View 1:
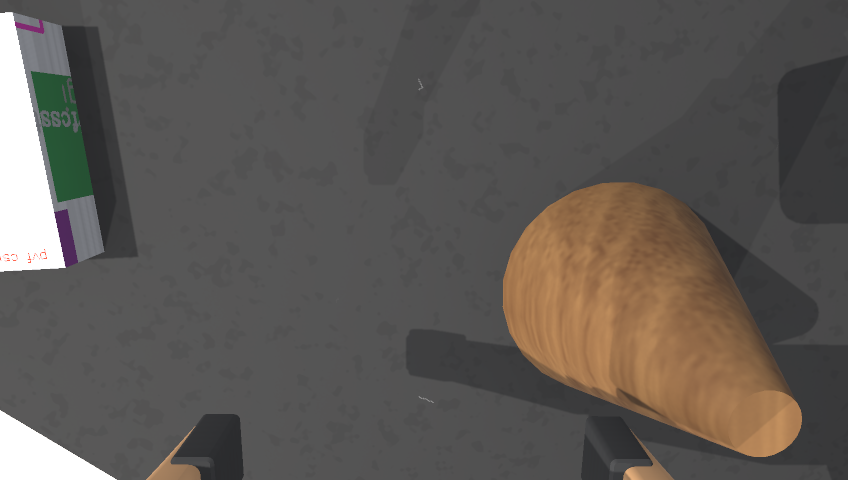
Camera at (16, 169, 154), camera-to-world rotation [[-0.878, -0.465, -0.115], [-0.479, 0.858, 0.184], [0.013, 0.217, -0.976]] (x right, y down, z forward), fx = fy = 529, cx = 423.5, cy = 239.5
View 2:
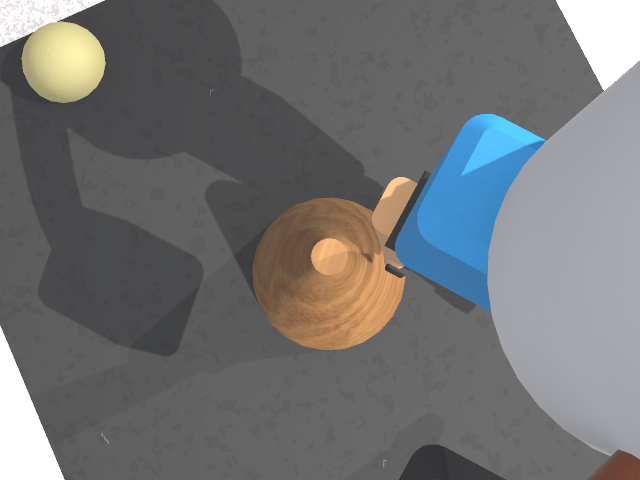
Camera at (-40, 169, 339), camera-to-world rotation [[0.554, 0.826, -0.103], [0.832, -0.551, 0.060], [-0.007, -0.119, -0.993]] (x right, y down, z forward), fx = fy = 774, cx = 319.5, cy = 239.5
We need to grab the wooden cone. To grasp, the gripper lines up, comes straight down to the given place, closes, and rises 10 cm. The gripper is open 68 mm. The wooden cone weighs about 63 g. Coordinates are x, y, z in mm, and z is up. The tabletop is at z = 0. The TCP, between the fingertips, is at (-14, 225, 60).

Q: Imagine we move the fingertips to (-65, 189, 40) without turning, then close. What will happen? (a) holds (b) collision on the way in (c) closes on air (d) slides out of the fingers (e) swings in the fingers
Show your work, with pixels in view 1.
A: Open fingertips: (531, 367) and (818, 369)
Their height above the table: 40 mm
Way in: clear.
The fingers overlap it by 33 mm from their tips.
Width at the pads: 36 mm
Once gripped, the pads press on it about 20° from head-on.
Weight: about 63 g
Center of mass: (641, 317), 6 mm horizontally from the middle of where it's gripped
The pads can hold that.
Answer: a
